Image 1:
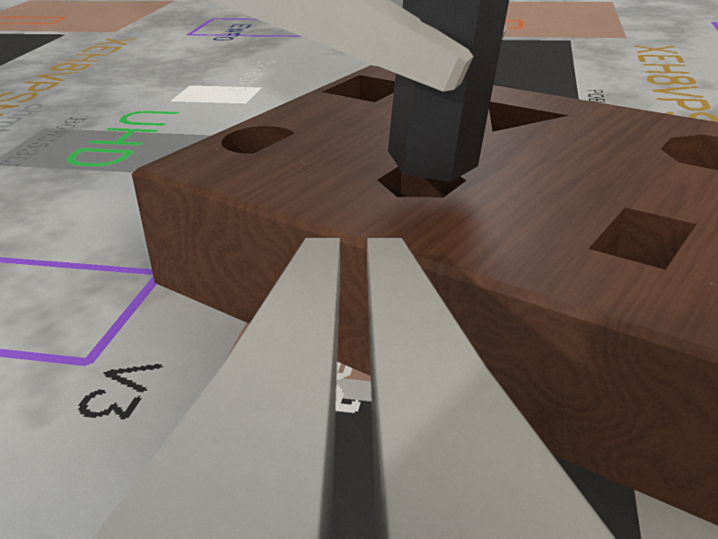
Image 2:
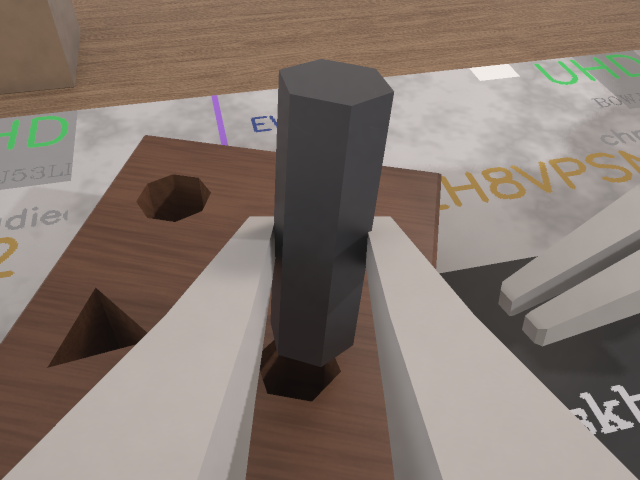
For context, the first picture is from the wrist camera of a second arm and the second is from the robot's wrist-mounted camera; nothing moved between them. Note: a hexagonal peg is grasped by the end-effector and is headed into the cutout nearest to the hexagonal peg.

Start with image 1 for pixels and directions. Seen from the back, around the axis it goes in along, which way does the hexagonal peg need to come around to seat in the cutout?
Counterclockwise
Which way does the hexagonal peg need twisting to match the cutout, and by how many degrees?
Counterclockwise, 7°
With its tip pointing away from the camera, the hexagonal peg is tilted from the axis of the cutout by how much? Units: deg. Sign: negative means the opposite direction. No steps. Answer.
+6
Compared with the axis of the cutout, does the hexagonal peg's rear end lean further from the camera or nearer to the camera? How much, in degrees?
nearer, 6 degrees
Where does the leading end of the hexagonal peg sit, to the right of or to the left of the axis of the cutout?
right
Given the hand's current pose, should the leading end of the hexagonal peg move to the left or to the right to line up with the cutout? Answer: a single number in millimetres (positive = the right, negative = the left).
-3
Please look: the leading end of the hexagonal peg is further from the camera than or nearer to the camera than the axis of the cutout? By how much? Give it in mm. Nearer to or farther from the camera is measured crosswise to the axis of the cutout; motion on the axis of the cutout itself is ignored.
nearer, 5 mm
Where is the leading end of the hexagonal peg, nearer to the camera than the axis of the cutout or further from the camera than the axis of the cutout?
nearer
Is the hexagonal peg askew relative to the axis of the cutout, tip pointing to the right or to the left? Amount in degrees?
left, 6 degrees
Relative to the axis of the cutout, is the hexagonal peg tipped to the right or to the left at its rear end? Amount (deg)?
right, 6 degrees
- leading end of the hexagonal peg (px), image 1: (432, 158)
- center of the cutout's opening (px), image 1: (421, 180)
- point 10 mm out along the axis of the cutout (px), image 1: (421, 144)
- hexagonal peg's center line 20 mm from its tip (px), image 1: (443, 83)
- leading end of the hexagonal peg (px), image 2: (311, 333)
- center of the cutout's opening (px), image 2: (297, 364)
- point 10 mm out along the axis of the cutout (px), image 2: (297, 342)
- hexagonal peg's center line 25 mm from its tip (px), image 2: (318, 260)
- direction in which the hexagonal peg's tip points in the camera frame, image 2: [-0.08, 0.79, 0.60]
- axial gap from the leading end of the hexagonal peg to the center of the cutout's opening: 8 mm
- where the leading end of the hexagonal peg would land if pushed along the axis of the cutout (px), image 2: (311, 350)
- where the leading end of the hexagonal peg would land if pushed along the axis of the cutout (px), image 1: (432, 188)
